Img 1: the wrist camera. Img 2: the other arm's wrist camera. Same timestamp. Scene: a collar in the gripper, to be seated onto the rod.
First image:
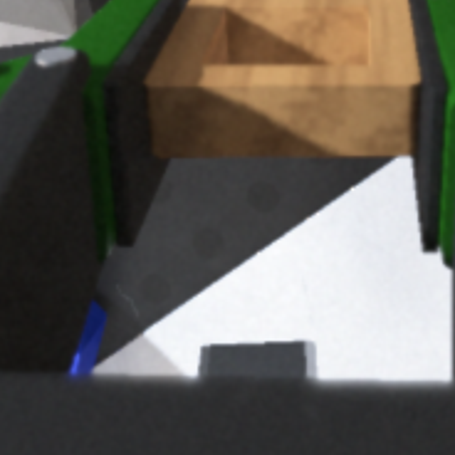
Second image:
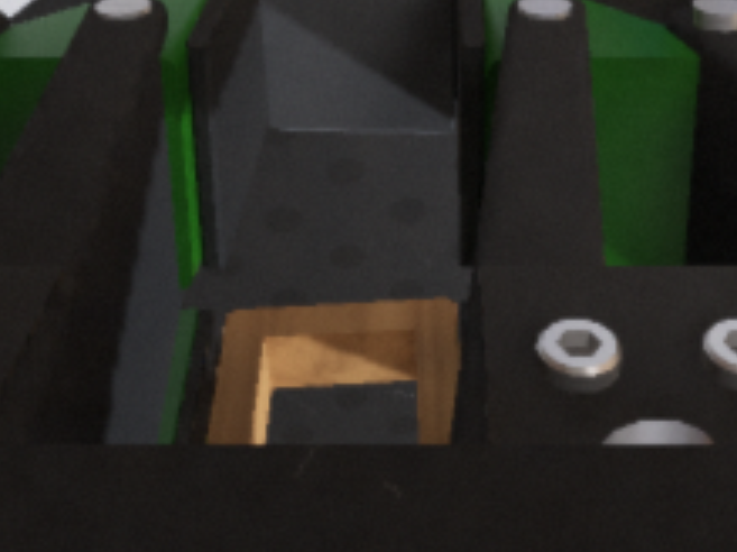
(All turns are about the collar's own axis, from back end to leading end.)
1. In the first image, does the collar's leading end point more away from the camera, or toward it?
Away
